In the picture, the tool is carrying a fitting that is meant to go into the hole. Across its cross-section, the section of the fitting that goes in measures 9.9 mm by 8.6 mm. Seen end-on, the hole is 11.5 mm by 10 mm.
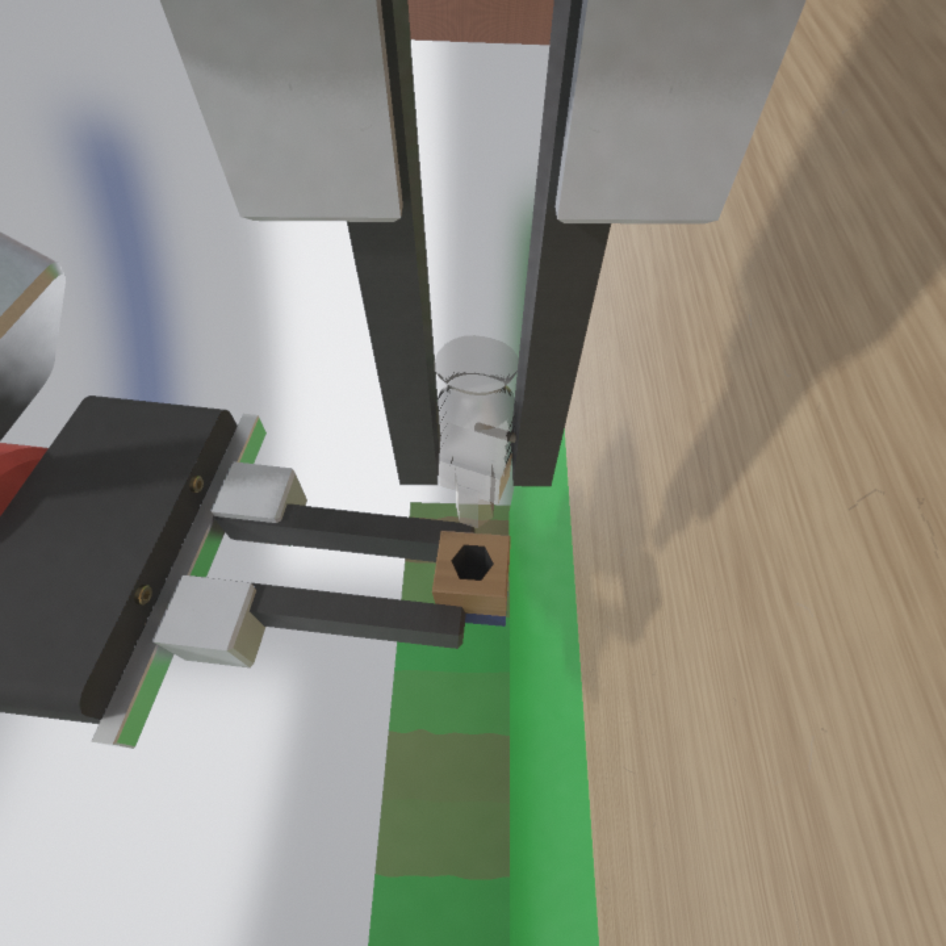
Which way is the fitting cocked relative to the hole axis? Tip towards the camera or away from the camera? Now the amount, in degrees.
towards, 1 degree
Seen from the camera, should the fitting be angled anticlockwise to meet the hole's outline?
Yes
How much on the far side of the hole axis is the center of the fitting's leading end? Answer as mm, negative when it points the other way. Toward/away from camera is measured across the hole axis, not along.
7.8
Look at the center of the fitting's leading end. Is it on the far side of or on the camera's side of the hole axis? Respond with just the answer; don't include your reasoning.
far side
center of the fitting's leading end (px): [474, 512]
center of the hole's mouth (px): [472, 562]
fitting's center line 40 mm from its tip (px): [475, 402]
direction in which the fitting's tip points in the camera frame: [0.00, 0.58, 0.81]
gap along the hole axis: 12.8 mm
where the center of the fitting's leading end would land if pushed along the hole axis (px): [476, 535]
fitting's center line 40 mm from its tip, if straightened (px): [466, 406]
